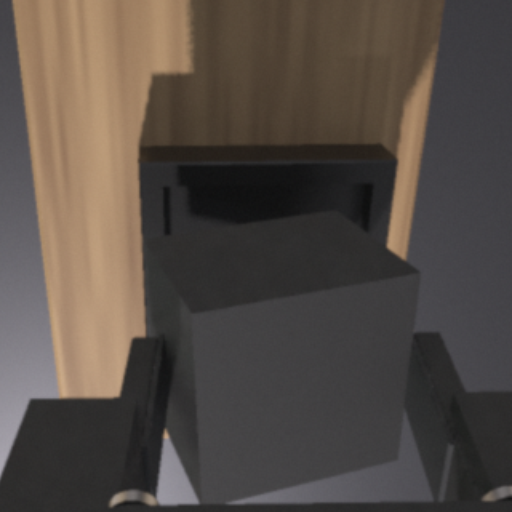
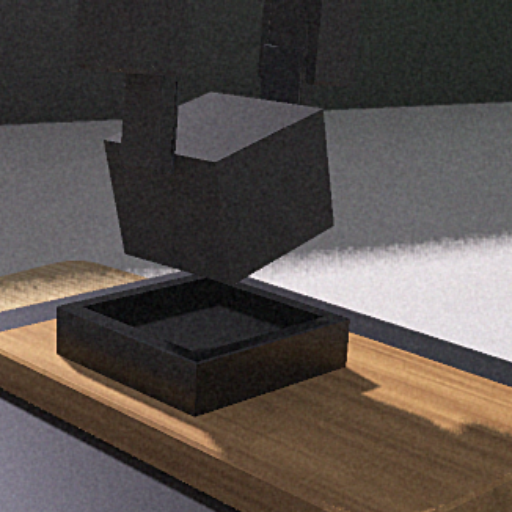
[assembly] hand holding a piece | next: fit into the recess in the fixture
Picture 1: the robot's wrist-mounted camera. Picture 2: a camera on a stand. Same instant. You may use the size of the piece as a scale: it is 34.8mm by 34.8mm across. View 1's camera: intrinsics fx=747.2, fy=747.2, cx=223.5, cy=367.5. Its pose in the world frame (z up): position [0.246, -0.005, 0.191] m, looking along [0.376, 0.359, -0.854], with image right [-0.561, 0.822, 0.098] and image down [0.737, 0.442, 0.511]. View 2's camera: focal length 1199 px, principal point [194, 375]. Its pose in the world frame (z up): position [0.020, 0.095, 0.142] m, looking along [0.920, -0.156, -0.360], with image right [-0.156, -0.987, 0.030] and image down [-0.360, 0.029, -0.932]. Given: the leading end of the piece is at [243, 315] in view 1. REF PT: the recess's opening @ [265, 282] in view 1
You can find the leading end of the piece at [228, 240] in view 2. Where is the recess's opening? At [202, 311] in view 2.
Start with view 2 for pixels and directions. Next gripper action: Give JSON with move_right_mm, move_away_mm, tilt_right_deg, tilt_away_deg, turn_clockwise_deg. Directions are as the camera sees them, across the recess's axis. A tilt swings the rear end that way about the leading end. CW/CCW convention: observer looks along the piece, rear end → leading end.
{"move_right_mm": -5.5, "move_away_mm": -3.5, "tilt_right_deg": 10, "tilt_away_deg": 9, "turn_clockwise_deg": 2}
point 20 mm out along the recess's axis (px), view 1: [281, 328]
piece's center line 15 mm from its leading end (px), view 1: [274, 354]
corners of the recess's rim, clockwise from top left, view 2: [82, 306], [206, 277], [323, 316], [197, 352]
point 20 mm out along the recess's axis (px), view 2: [205, 228]
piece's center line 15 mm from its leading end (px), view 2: [220, 179]
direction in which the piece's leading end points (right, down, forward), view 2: [0.14, 0.86, 0.49]
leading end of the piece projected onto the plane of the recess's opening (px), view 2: [226, 307]
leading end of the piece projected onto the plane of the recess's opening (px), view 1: [233, 277]
